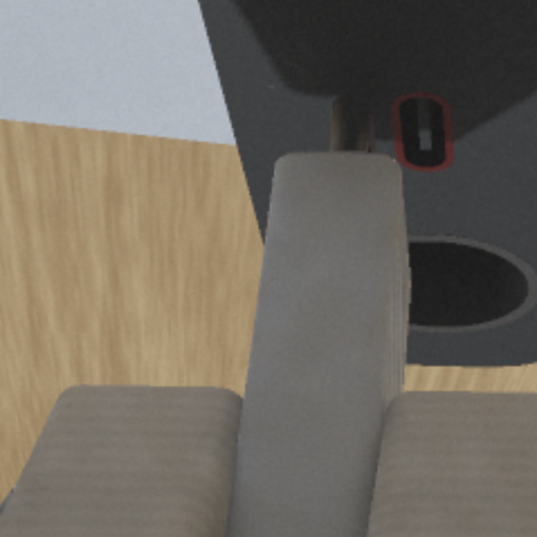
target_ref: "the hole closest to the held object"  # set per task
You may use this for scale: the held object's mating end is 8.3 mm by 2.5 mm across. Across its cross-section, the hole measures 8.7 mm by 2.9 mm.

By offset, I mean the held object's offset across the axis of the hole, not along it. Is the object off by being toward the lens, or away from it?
Toward the lens, 3 mm.

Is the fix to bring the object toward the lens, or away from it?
Away from the lens, 3 mm.

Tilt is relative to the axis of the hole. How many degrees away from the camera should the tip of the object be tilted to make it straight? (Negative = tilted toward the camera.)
-6.5°

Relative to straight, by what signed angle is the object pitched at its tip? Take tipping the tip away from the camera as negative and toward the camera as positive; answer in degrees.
-6.5°

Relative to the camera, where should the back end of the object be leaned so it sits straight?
Away from the camera

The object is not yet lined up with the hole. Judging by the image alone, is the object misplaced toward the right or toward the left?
Toward the left

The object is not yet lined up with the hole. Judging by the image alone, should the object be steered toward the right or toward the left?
Toward the right
